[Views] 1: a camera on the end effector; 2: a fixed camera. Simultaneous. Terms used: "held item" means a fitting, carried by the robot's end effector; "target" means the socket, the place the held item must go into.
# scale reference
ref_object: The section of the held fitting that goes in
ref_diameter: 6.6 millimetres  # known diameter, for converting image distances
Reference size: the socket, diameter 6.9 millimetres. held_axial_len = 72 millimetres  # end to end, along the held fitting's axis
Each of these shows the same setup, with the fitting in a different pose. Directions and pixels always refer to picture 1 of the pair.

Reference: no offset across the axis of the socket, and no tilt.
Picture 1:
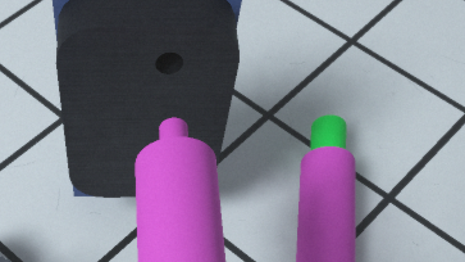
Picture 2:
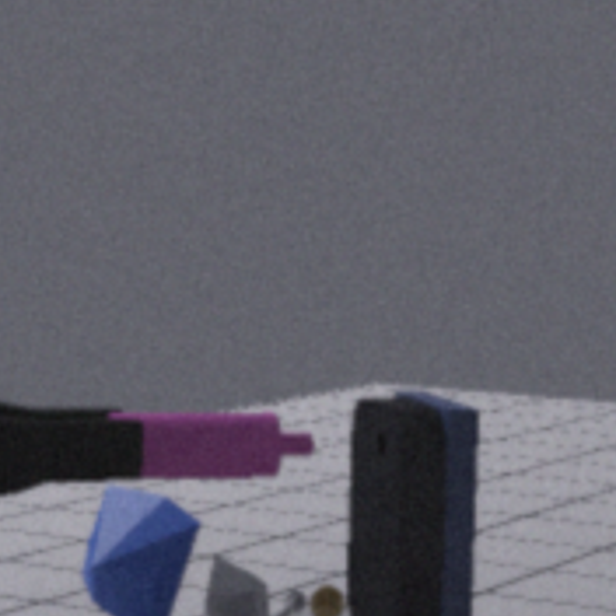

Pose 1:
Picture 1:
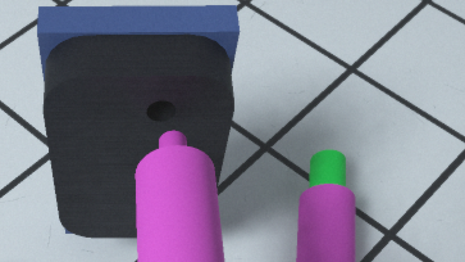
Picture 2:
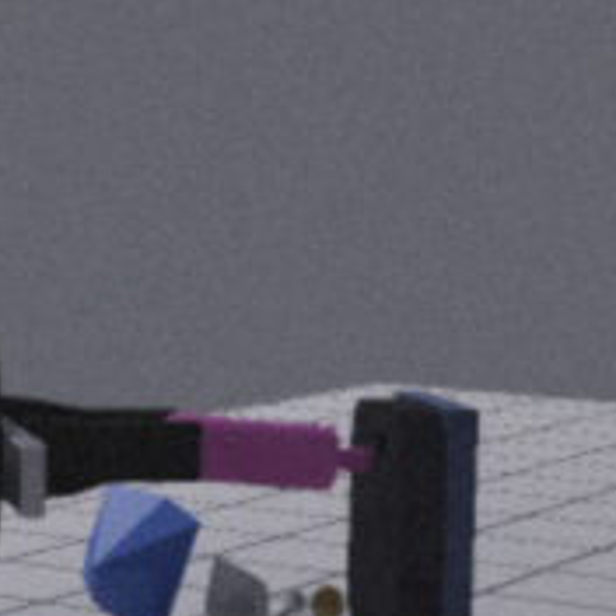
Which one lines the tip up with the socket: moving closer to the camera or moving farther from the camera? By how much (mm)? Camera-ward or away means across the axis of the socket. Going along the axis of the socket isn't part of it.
closer, 5 mm
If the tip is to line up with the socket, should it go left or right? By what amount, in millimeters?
left, 2 mm
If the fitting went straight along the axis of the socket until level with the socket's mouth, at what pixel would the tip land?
(171, 124)

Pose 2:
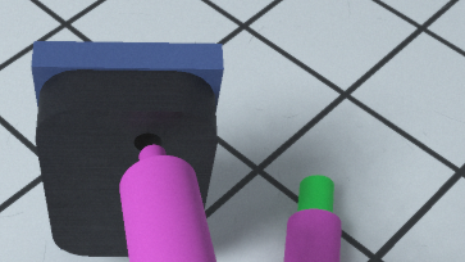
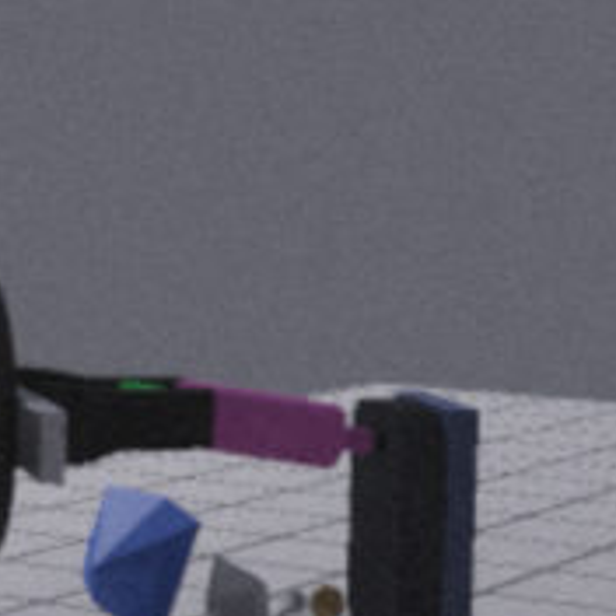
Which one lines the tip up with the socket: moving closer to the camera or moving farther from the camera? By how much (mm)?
farther, 1 mm
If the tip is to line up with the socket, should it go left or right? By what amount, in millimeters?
left, 1 mm
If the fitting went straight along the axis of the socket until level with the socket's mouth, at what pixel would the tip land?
(152, 140)

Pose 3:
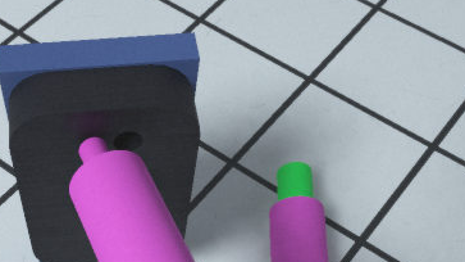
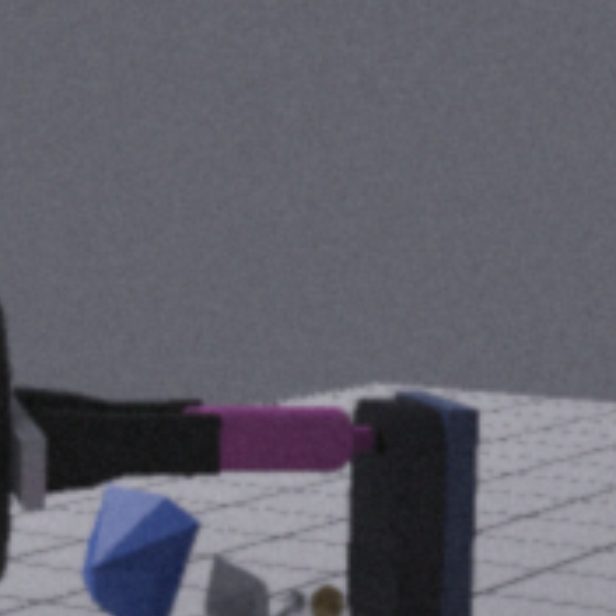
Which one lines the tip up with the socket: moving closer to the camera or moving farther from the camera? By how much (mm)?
farther, 1 mm
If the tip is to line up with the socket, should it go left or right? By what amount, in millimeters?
right, 9 mm
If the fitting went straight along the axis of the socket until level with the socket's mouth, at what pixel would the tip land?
(91, 144)
